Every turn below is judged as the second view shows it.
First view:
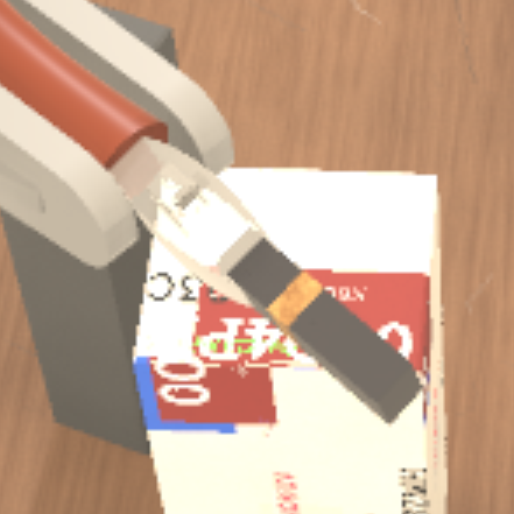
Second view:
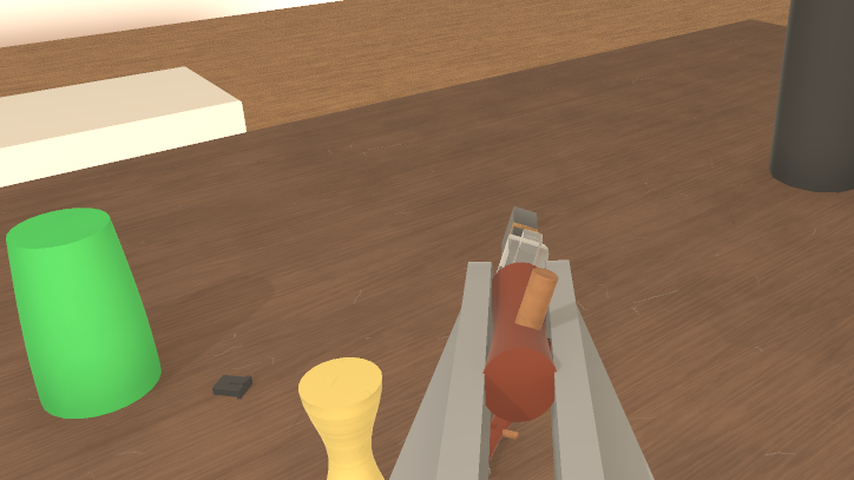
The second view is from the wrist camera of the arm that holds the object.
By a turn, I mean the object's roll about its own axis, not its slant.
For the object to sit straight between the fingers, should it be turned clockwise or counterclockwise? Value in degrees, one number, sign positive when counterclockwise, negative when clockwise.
19
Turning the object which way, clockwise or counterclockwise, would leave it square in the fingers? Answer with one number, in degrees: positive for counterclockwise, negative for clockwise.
19
